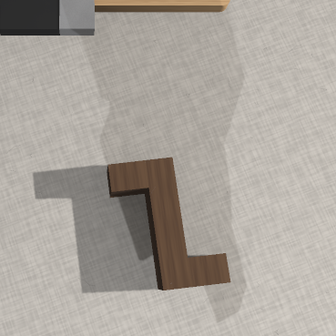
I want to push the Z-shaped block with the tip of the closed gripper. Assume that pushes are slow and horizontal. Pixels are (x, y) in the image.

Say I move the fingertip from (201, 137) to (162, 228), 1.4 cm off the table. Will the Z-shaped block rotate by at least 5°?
Yes
